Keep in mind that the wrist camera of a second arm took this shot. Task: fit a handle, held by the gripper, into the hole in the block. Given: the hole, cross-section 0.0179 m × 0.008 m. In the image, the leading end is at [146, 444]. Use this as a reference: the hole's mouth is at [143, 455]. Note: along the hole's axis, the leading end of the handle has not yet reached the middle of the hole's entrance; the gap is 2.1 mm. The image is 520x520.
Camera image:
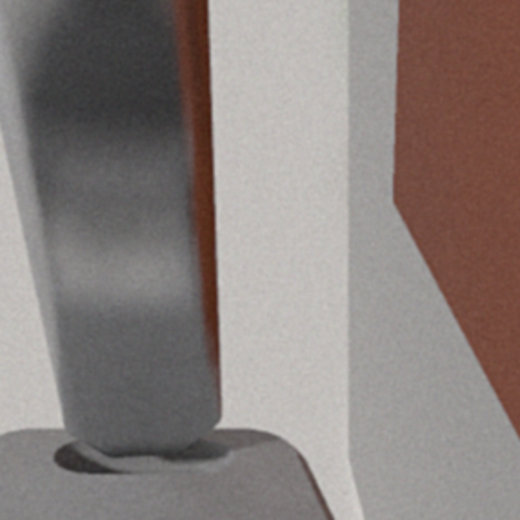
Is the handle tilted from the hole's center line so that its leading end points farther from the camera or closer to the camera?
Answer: farther
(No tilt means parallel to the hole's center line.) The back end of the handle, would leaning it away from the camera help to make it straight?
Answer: Yes
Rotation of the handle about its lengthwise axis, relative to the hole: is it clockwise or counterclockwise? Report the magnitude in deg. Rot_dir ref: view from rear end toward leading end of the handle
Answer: clockwise, 1°
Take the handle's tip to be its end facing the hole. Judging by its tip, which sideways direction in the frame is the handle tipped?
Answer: Right
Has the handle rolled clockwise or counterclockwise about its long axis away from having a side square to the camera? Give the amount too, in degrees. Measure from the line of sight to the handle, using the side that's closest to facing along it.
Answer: clockwise, 5°
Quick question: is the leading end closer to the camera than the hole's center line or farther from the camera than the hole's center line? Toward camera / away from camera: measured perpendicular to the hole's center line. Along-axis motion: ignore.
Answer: closer
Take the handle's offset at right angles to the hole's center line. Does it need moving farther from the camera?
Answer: Yes.
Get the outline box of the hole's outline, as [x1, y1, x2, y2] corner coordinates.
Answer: [53, 438, 233, 474]
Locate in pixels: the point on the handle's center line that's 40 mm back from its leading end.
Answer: [95, 36]
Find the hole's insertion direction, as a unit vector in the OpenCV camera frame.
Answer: [0.00, 0.98, 0.21]
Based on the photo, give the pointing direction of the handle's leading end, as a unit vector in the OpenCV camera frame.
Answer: [0.09, 0.80, 0.60]
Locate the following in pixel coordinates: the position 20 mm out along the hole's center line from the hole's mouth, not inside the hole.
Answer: [144, 256]
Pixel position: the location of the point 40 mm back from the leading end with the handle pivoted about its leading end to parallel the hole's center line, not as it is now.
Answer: [147, 7]
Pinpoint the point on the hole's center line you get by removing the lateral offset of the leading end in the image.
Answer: [143, 435]
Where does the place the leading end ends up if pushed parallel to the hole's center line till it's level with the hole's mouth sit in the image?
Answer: [146, 464]
